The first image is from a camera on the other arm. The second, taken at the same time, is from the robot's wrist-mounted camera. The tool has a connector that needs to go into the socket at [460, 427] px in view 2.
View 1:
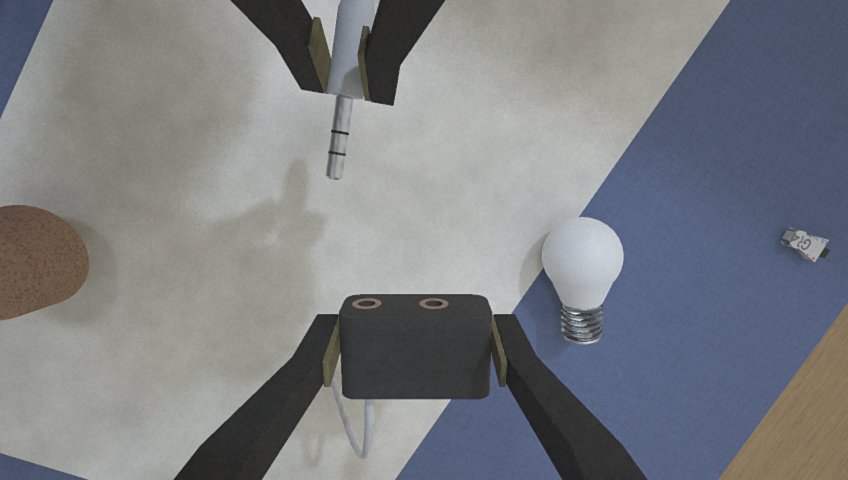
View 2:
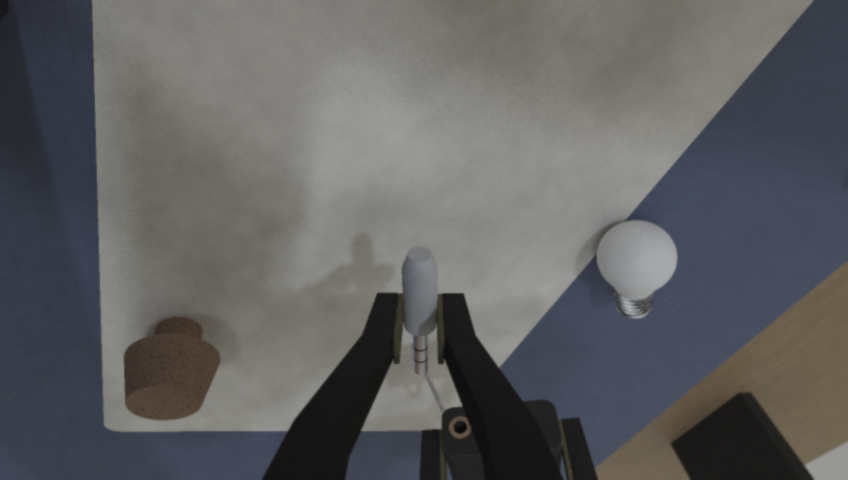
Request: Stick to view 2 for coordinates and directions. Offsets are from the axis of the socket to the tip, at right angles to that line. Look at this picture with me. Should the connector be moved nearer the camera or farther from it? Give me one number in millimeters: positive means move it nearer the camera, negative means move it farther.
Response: +5.2 mm
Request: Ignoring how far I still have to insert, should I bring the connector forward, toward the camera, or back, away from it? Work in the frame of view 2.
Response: I should bring it forward.
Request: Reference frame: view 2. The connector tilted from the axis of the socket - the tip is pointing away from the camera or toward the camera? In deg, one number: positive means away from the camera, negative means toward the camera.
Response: -1
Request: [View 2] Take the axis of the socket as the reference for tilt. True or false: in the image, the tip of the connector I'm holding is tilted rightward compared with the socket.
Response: False
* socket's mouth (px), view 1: [366, 303]
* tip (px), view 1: [333, 179]
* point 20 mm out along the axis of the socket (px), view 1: [365, 253]
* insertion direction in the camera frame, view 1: [0.00, 0.97, 0.22]
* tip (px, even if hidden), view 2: [420, 370]
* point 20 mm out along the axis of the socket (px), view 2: [455, 406]
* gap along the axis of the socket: 47.4 mm
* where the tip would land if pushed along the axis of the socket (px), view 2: [437, 423]
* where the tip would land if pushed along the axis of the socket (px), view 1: [338, 301]
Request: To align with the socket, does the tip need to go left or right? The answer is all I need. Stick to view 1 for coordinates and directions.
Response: right
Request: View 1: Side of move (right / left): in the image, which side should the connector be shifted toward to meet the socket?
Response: Right
